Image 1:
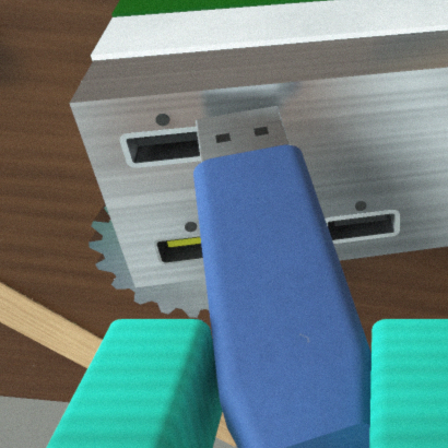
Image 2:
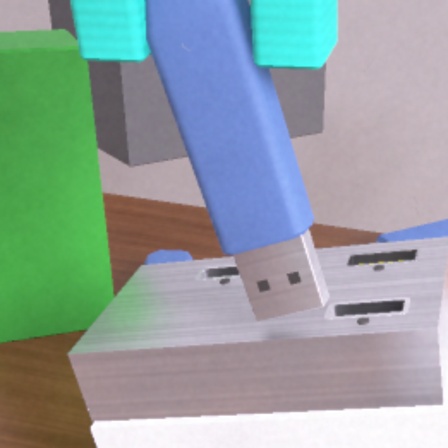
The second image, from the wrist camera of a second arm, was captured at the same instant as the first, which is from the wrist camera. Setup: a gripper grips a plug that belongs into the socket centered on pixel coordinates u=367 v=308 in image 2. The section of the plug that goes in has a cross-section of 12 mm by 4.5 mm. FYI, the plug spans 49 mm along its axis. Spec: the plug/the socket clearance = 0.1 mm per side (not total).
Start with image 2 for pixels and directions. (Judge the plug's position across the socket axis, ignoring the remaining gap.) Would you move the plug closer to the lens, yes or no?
No

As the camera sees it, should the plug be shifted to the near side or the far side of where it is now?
the far side

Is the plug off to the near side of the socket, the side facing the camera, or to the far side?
near

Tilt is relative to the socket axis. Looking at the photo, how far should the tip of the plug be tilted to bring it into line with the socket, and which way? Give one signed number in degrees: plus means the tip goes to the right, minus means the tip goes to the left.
-8°

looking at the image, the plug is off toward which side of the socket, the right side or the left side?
the left side

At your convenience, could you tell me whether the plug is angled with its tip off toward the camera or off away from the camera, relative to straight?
Toward

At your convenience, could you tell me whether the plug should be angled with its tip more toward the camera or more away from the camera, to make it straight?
Away
